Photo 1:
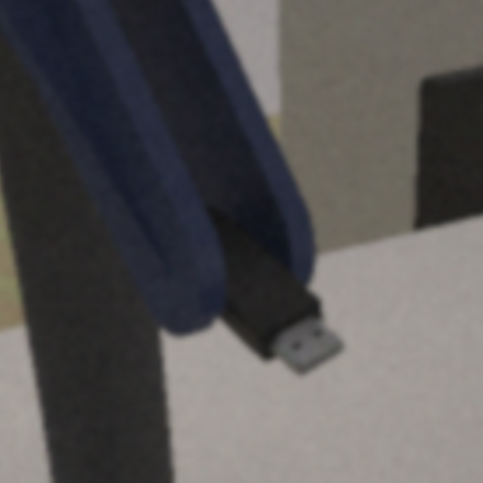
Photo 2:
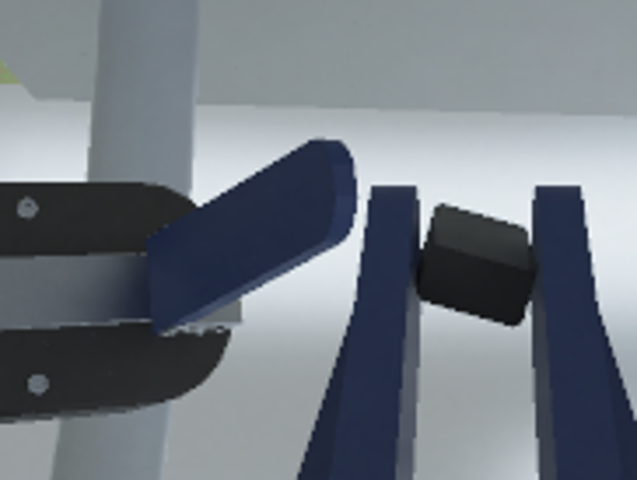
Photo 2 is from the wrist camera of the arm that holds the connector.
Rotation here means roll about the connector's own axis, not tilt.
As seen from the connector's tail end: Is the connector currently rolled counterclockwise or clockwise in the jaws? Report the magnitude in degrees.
Clockwise, 16.0°
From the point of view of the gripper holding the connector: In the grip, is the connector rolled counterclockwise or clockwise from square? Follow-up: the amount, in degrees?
Clockwise, 16.0°
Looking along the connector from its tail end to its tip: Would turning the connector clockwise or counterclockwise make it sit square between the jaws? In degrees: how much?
Counterclockwise, 16.0°
